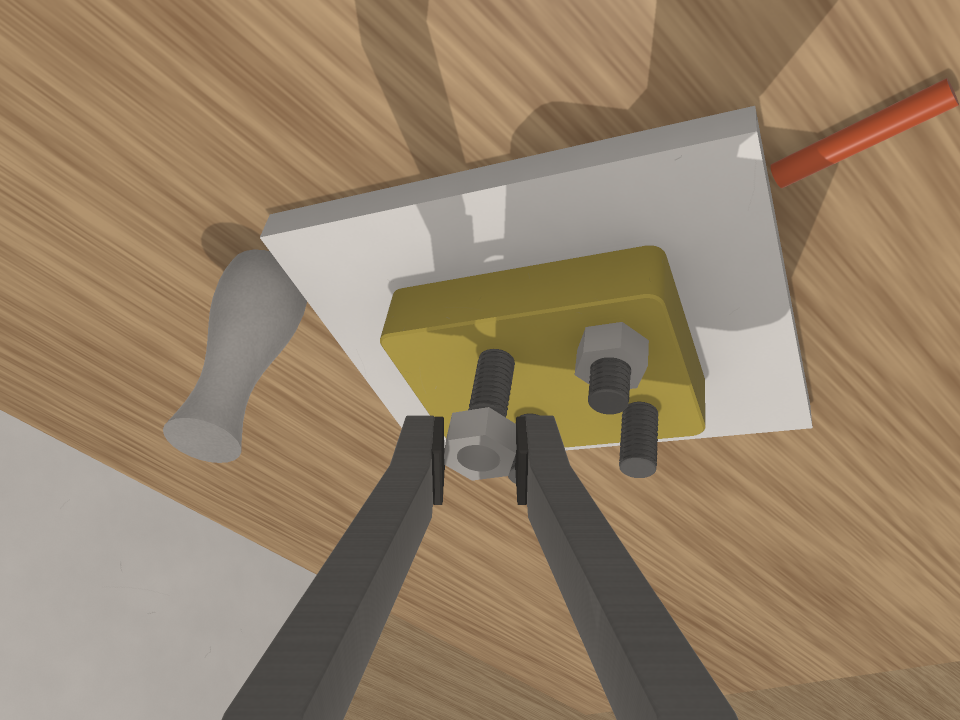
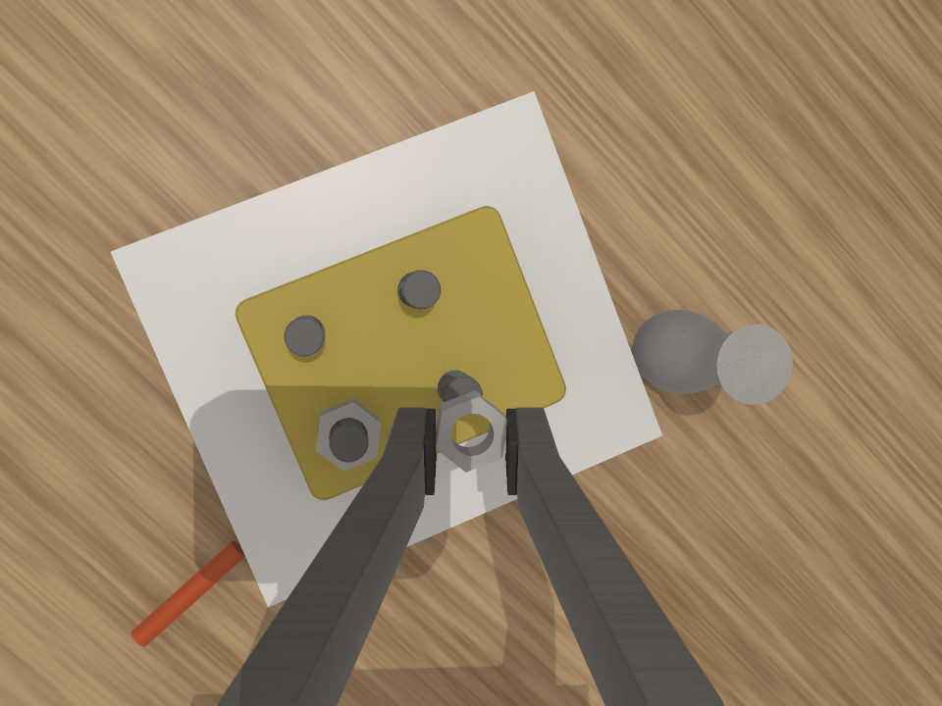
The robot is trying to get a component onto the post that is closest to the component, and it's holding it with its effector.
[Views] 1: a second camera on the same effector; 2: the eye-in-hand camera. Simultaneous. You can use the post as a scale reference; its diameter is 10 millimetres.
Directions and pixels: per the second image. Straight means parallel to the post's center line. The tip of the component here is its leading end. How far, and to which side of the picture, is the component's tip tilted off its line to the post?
2.3° to the right
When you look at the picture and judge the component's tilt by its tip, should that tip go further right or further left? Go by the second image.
The tip should go further left.
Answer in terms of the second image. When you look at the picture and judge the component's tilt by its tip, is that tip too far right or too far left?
The tip is too far right.
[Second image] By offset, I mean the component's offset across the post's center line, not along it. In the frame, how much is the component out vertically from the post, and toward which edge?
7 mm, toward the bottom edge
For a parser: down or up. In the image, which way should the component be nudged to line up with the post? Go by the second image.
up
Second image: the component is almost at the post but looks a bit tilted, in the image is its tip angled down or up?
its tip is angled up.
